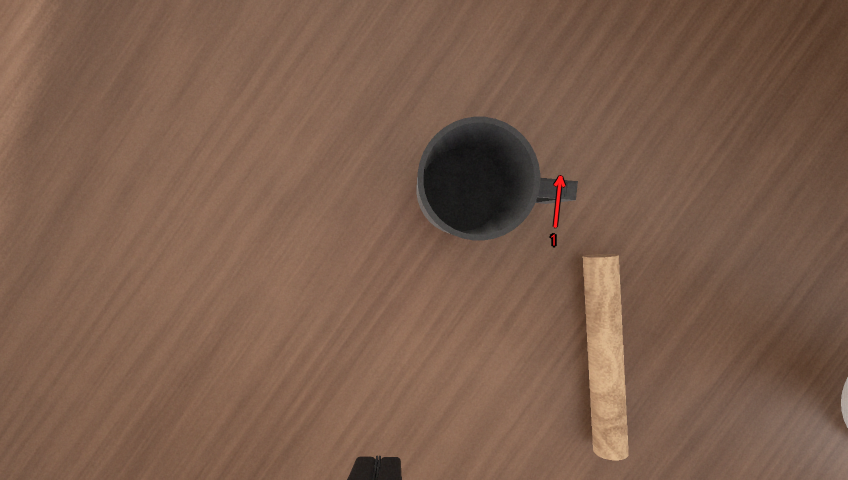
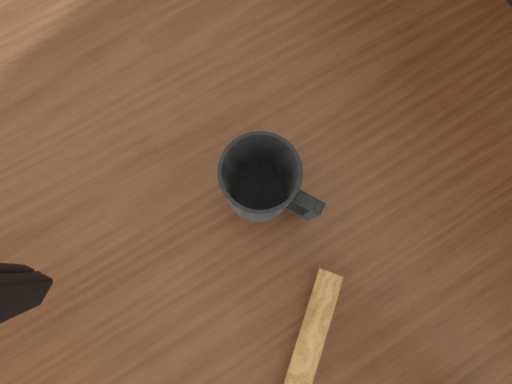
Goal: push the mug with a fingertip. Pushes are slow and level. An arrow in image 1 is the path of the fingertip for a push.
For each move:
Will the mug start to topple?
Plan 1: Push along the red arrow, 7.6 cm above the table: No.
